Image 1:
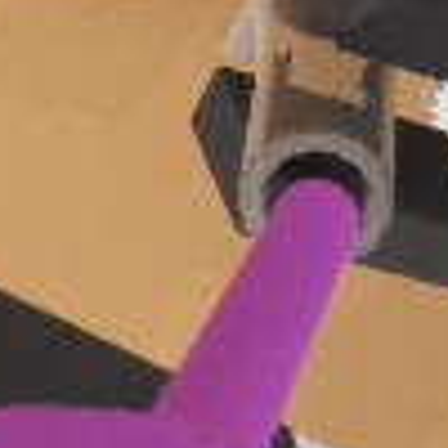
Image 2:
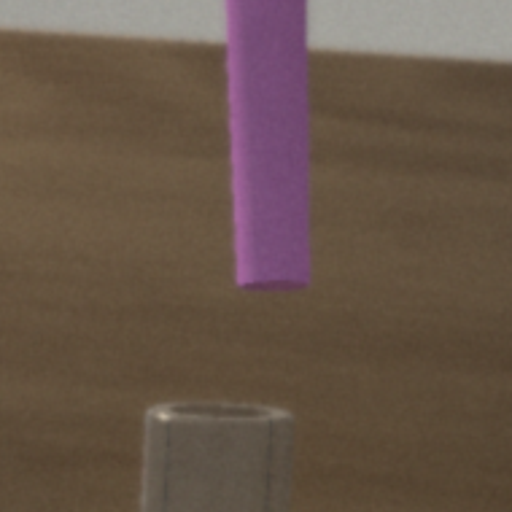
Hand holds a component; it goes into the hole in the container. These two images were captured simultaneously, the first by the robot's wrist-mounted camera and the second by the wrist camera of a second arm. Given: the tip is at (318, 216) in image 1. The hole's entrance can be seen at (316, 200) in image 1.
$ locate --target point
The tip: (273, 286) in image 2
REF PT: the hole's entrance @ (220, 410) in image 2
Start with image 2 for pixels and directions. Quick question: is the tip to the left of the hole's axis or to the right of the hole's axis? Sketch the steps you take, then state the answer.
Tip at (273, 286), hole at (220, 410)
Gap along the axis ≈ 12.2 mm
Pushed straight in, it lands at (267, 411)
Its miss has a component of 46.6 px right
Scale that way ≈ 10.35 px/mm
Offset = 46.6 / 10.35 = 4.5 mm
Answer: right
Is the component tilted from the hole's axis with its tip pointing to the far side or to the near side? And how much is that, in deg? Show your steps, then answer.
If it were straight, the component would be seen about 89° from end-on
It's seen about 99° from end-on
Its tail end leans 99 - 89 = 10° to the far side, so its tip points to the near side
Answer: 10 deg to the near side
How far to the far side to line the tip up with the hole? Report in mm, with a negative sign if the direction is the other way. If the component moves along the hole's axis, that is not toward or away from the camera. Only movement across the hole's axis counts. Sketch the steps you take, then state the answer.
Image 2: tip at (273, 286), hole at (220, 410)
Image 1: tip at (318, 216), hole at (316, 200)
Let g be the gap along the axis, d the offset away from image 2's camera, and s the offset to the right in image 2
s ≈ 4.5 mm
In image 2 it looks 12.3 mm out along the axis: 0.99 g + 0.12 d = 12.3
In image 1 it looks 0.3 mm across the axis (right is positive): -0.92 d + 0.4 s = 0.3
Solving: g = 12.2 mm, d = 1.6 mm
Answer: -1.6
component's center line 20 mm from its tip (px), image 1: (259, 333)
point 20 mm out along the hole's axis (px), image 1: (307, 313)
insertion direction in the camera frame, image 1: [0.07, -0.35, 0.94]
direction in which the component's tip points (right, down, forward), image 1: [0.26, -0.32, 0.91]
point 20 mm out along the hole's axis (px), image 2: (231, 202)
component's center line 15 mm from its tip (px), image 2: (269, 137)
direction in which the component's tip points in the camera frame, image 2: [0.03, 0.98, -0.17]
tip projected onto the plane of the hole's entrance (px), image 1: (323, 153)
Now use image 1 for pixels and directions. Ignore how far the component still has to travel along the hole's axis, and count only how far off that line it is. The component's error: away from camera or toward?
Toward the camera.
